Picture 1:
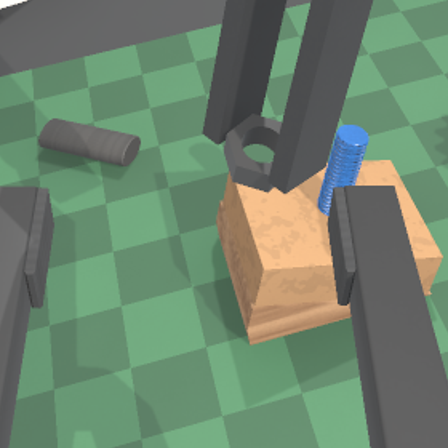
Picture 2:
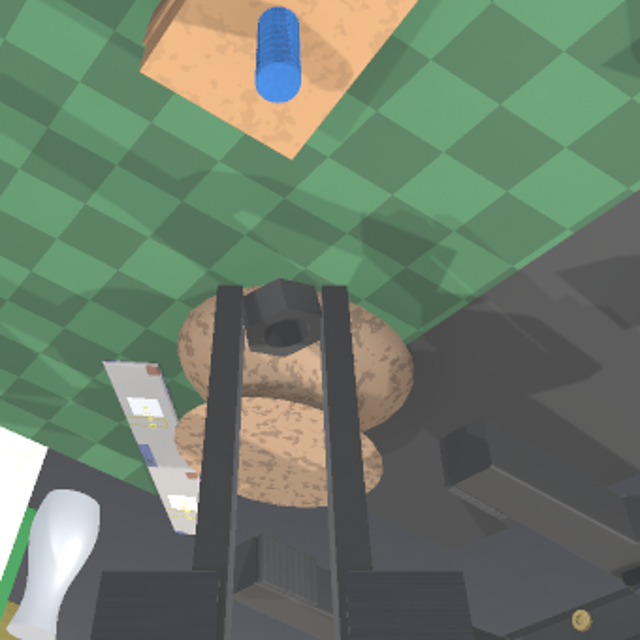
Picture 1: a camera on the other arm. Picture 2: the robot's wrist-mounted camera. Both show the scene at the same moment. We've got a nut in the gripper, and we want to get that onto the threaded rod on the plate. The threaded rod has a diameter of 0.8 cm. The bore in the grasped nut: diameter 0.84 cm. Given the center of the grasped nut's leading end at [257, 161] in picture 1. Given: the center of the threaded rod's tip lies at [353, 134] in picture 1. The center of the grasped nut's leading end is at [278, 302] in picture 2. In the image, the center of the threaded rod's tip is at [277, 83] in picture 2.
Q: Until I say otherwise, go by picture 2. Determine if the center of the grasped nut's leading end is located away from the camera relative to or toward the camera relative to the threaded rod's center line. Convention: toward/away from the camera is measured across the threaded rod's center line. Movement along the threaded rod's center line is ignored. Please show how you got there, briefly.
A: Picture 2: leading end at [278, 302], threaded rod at [277, 83]
Picture 1: leading end at [257, 161], threaded rod at [353, 134]
Let g be the gap along the axis, d the offset away from picture 2's camera, and s the offset to the right in picture 2
s ≈ 0.4 mm
In picture 2 it looks 38.8 mm out along the axis: 0.45 g + 0.89 d = 38.8
In picture 1 it looks -11.0 mm out along the axis: 0.8 g - 0.53 d - 0.27 s = -11.0
Solving: g = 11.4 mm, d = 37.8 mm
So: Away
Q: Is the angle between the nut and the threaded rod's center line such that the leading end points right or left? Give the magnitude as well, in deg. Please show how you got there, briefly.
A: Leading end at [278, 302]
10 mm back along its center line: [289, 348]
If it were straight, that would be at [278, 339]
The difference has a component of 11.8 px right
At about 5.86 px/mm, that's 11.8 / 5.86 = 2.0 mm
Its rear end leans asin(2.0 / 10) = 12° that way, so its leading end points left
So: Left, 12°
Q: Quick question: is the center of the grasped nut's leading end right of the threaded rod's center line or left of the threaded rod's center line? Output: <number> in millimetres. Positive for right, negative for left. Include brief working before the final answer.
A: Leading end at [278, 302], threaded rod at [277, 83]
Gap along the axis ≈ 11.3 mm
Pushed straight on, it lands at [278, 264]
Its miss has a component of 2.0 px right
Scale that way ≈ 5.63 px/mm
Offset = 2.0 / 5.63 = 0.4 mm
So: 0.4
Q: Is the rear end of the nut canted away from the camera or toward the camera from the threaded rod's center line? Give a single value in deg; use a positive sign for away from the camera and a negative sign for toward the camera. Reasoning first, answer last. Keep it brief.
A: Leading end at [278, 302]
10 mm back along its center line: [289, 348]
If it were straight, that would be at [278, 339]
The difference has a component of 11.0 px away from the camera
At about 4.45 px/mm, that's 11.0 / 4.45 = 2.5 mm
Its rear end leans asin(2.5 / 10) = 14° that way, so its leading end points toward the camera
So: 14
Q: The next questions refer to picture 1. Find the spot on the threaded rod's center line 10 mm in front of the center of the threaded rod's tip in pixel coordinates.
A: [362, 101]
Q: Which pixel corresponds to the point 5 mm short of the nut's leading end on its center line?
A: [261, 149]
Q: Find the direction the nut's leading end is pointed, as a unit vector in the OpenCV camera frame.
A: [-0.12, 0.60, 0.79]
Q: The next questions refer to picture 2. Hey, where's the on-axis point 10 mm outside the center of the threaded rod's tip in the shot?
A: [277, 111]
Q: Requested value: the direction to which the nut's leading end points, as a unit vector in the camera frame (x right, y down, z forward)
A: [-0.20, -0.72, 0.67]
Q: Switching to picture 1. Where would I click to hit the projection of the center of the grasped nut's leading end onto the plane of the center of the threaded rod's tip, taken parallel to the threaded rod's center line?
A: [248, 202]
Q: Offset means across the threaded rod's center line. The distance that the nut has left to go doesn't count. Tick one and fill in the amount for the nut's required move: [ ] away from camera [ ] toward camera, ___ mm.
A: Away from camera, 32.8 mm
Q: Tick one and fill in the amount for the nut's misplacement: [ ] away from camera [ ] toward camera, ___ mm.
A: Toward camera, 32.8 mm
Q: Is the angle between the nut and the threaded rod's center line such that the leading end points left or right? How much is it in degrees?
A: Left, 3°
